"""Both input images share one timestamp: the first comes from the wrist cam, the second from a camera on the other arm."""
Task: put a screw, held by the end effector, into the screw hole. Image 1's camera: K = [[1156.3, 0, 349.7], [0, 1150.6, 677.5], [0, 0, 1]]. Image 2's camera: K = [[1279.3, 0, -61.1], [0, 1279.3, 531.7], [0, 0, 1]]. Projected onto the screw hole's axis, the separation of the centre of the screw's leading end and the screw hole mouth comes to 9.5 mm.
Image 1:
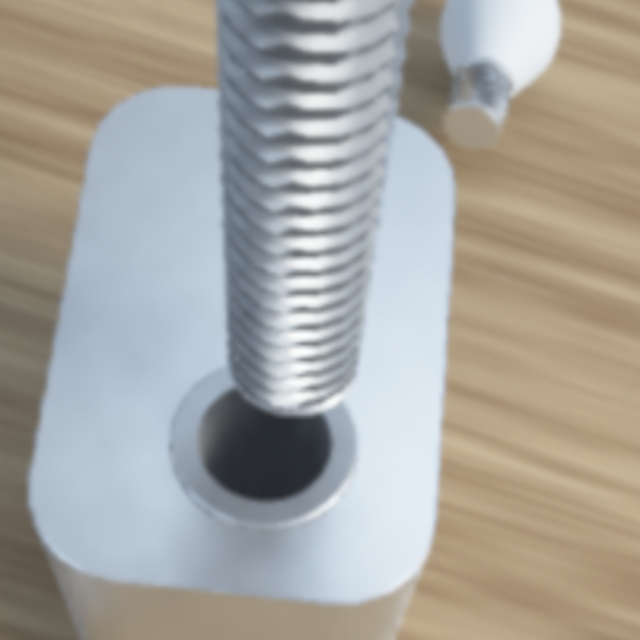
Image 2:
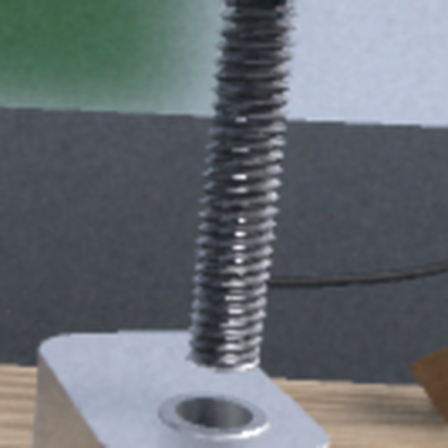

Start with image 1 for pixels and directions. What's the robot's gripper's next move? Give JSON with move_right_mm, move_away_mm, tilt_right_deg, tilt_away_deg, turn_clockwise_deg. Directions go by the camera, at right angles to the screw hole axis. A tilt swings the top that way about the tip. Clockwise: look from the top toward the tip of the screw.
{"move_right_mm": -2.9, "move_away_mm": -5.4, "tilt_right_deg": 1, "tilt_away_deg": -4, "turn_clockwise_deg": 0}
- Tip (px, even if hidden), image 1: (293, 363)
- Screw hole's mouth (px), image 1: (264, 440)
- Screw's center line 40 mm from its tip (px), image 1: (308, 82)
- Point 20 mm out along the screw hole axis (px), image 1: (268, 350)
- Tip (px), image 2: (222, 362)
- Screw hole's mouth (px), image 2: (214, 412)
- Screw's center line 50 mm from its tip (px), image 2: (247, 123)
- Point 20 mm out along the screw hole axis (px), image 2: (227, 325)
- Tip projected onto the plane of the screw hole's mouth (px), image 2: (216, 402)
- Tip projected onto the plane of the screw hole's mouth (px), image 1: (290, 405)
